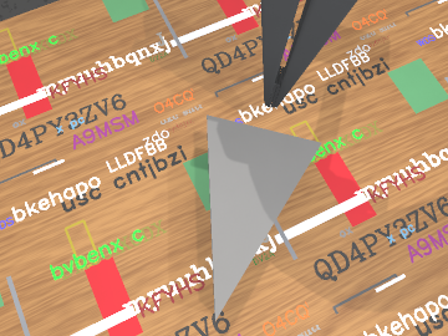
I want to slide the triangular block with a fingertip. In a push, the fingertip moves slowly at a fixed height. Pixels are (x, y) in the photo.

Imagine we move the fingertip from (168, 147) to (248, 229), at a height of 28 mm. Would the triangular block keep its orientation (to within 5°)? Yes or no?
No
